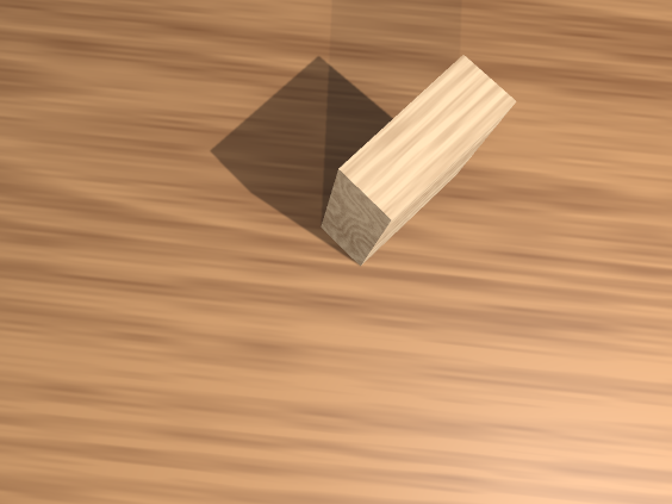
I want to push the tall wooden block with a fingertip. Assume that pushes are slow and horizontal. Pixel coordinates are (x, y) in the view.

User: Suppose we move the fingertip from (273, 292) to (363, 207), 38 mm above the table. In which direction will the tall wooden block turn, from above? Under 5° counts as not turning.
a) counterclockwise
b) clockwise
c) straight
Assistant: c
